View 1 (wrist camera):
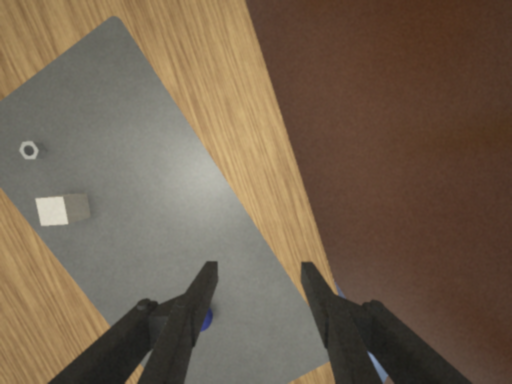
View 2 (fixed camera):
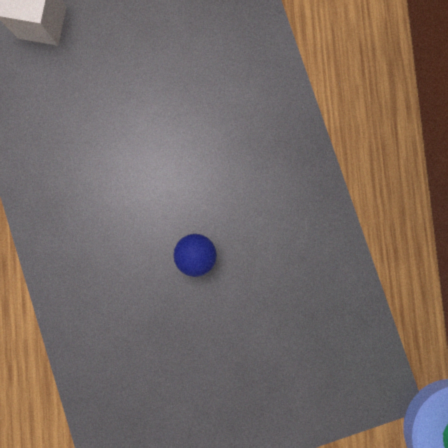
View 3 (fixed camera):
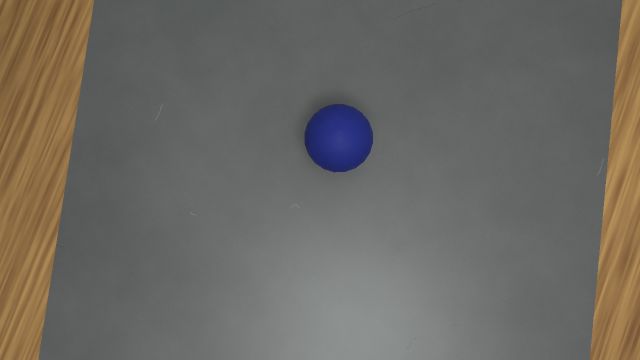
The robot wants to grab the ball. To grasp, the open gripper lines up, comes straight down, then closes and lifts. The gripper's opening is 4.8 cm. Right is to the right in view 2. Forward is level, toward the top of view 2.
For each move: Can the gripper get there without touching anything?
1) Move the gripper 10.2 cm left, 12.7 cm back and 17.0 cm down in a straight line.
Yes.
